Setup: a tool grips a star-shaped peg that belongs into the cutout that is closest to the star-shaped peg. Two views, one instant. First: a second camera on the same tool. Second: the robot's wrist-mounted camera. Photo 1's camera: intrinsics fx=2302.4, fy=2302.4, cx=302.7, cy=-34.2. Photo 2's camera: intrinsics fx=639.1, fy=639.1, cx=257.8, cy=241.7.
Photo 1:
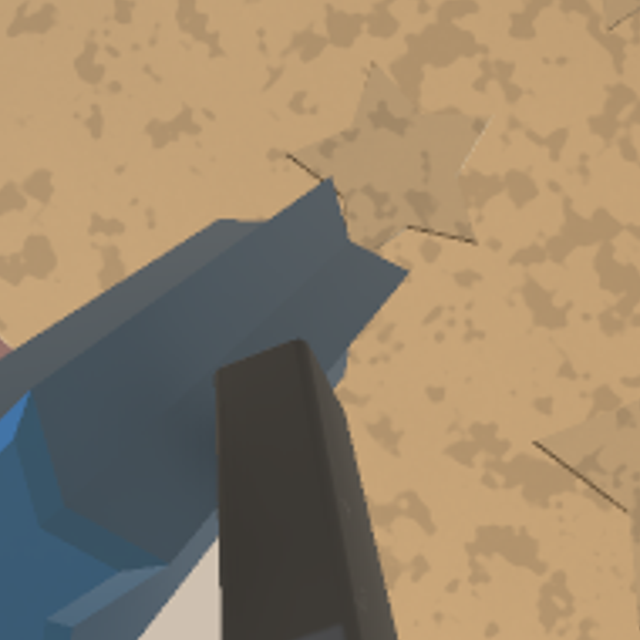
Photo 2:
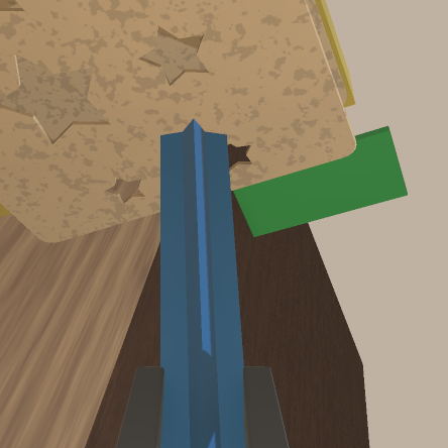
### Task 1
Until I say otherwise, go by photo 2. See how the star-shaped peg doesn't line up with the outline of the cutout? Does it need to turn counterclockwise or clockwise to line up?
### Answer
counterclockwise
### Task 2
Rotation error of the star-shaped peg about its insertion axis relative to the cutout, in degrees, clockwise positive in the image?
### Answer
+25
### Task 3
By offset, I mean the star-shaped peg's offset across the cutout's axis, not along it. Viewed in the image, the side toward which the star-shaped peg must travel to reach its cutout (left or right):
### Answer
Left
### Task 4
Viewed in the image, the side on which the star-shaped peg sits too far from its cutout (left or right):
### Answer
Right
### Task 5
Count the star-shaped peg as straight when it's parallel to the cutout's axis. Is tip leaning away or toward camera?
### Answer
toward
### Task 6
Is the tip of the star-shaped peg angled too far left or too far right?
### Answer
Too far left
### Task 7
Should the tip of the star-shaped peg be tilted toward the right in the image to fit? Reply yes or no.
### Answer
yes
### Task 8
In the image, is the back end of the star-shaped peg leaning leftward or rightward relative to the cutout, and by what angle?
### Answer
Rightward, 3°
